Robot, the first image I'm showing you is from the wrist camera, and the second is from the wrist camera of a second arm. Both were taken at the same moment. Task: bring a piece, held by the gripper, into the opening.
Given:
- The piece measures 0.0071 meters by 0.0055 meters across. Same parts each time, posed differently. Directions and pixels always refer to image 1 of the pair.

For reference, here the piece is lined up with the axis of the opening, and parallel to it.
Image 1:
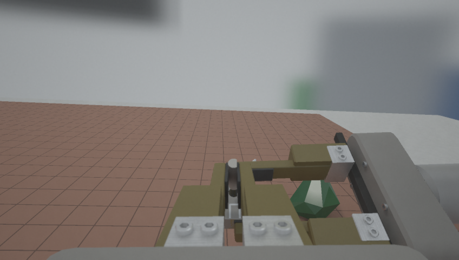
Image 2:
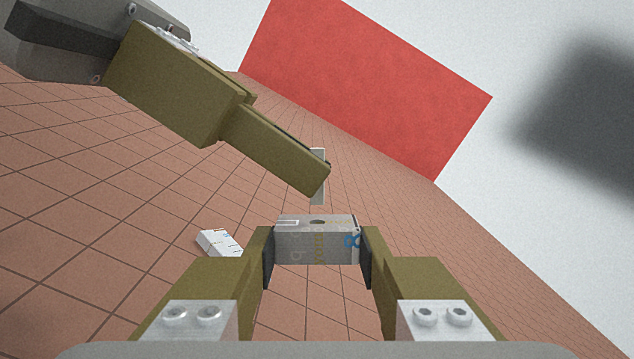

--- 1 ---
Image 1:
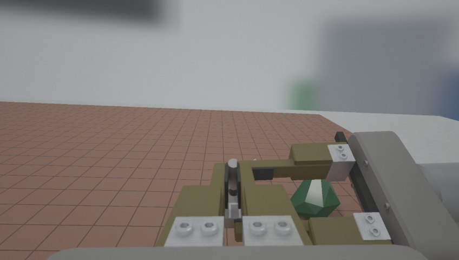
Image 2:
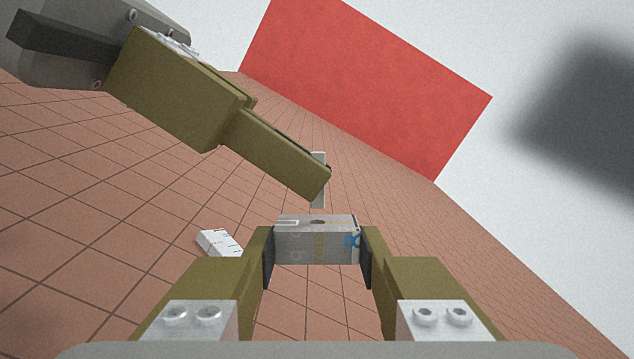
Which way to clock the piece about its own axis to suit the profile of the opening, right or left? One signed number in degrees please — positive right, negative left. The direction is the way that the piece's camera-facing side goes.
0.0
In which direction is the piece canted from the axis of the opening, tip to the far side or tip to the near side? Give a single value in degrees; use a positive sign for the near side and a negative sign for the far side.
+0.2
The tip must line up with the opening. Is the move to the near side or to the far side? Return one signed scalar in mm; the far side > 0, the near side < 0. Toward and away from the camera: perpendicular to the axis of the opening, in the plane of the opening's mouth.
-0.2
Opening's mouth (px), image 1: (233, 191)
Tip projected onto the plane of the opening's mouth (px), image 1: (233, 191)

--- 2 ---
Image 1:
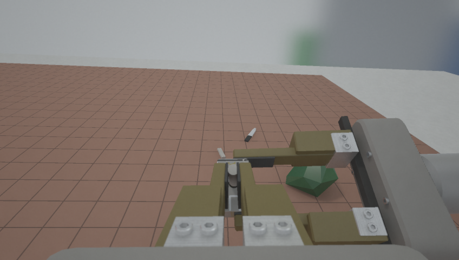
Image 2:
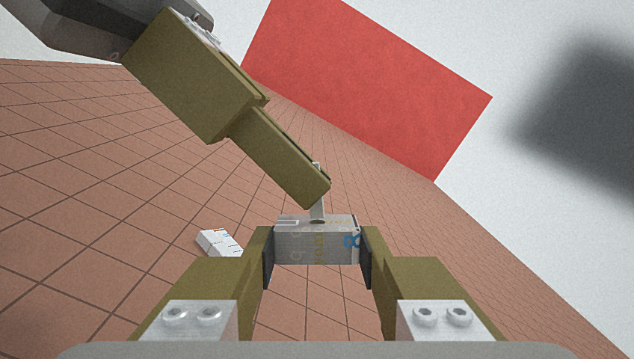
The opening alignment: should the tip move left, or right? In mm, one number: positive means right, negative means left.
-0.1
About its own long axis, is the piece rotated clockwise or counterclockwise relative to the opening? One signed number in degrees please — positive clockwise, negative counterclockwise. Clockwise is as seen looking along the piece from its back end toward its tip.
0.0
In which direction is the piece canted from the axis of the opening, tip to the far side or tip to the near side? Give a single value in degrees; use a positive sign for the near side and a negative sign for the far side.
-5.8
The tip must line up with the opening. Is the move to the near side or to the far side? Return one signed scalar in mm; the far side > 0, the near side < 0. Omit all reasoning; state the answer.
-0.2
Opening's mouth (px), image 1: (233, 183)
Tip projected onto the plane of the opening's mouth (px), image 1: (234, 182)

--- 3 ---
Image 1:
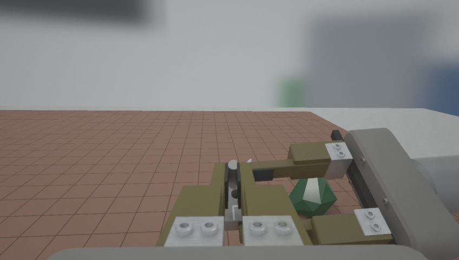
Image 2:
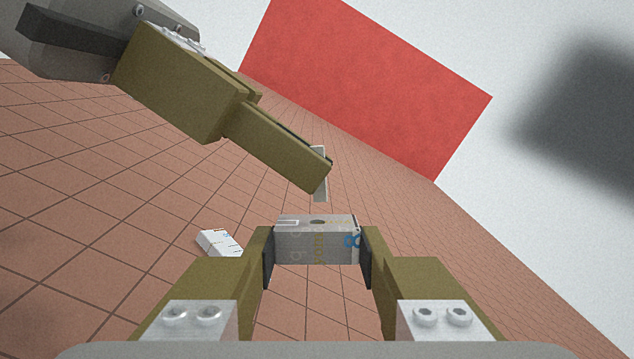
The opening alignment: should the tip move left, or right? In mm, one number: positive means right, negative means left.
+1.9
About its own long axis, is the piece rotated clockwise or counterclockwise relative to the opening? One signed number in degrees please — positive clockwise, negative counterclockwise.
+3.0
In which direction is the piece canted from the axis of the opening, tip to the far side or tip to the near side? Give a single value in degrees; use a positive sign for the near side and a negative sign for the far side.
-3.8
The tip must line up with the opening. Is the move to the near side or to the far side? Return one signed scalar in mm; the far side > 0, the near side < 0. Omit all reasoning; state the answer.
-1.5
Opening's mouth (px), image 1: (236, 193)
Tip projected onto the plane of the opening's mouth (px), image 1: (233, 192)
